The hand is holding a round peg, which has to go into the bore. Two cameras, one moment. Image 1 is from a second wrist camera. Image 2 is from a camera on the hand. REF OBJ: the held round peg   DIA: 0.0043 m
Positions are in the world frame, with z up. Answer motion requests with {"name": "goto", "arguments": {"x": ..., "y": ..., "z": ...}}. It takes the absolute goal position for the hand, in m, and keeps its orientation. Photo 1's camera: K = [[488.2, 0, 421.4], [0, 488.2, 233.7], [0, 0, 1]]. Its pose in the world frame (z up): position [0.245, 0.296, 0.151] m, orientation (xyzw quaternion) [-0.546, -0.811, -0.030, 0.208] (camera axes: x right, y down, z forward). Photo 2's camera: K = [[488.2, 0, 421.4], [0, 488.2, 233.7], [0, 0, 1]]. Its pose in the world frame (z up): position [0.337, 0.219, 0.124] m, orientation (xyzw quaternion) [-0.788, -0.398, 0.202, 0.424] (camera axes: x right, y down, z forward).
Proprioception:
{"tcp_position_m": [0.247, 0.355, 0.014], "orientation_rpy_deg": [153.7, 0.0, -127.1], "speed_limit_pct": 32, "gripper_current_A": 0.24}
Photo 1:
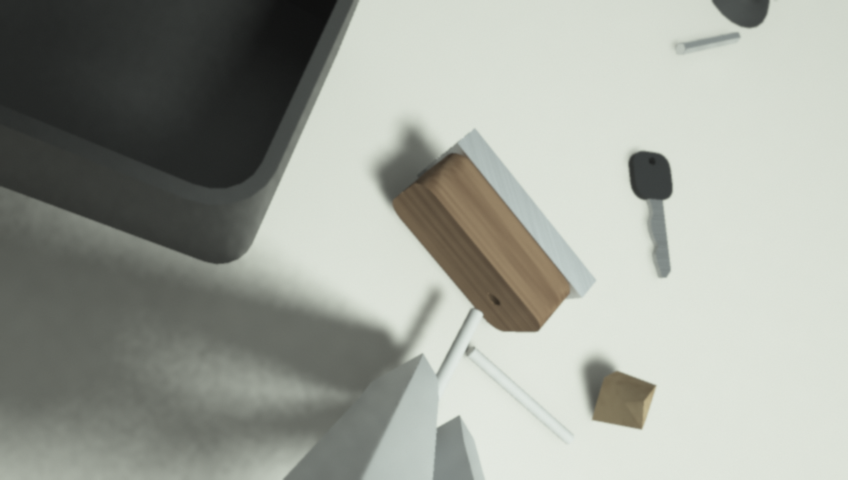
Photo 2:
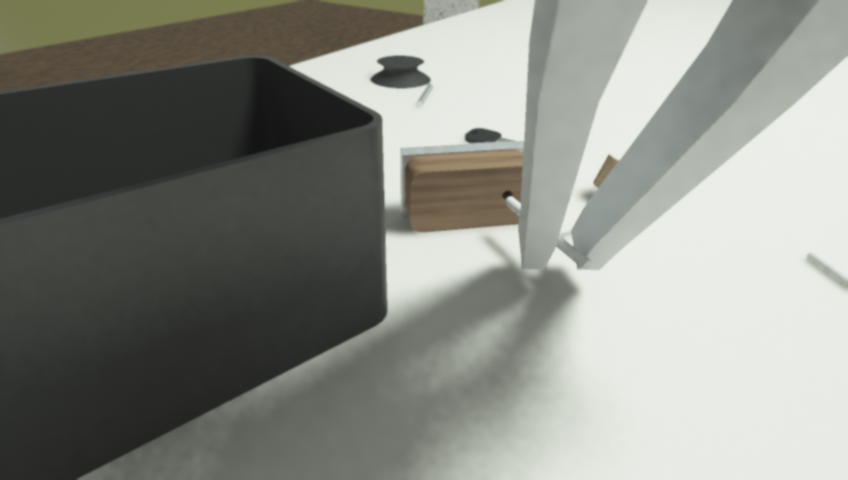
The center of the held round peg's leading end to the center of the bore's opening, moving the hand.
{"name": "goto", "arguments": {"x": 0.241, "y": 0.360, "z": 0.012}}
